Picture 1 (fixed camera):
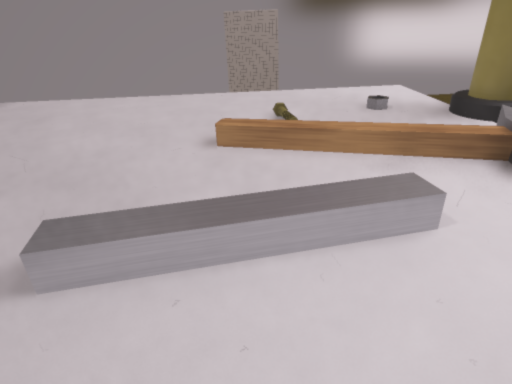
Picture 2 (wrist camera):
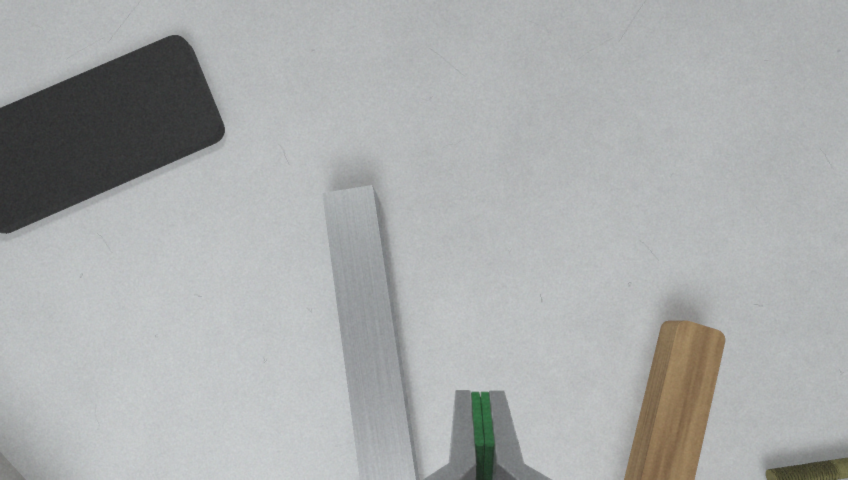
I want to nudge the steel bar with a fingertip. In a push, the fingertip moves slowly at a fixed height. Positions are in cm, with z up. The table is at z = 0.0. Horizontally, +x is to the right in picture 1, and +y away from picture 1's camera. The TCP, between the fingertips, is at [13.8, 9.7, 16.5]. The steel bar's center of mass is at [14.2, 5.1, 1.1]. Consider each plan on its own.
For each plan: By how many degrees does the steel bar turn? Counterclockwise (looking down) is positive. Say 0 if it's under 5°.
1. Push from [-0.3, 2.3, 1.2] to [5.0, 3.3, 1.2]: 0
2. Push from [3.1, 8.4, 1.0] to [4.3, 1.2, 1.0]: 21
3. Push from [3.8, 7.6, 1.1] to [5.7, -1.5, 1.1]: 33
